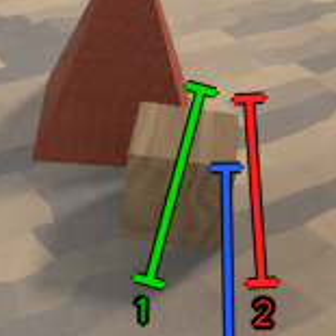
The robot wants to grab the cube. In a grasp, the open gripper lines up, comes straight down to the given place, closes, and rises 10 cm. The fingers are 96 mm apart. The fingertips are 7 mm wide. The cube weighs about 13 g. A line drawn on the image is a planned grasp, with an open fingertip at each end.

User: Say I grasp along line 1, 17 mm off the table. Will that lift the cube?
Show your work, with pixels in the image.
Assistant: Open fingertips: [149, 281] and [201, 89]
Way in: clear.
The fingers overlap it by 11 mm from their tips.
Width at the pads: 27 mm
Once gripped, the pads press on it head-on.
Weight: about 13 g
Center of mass: [179, 175], 0 mm horizontally from the middle of where it's gripped
The pads can hold that.
Answer: Yes
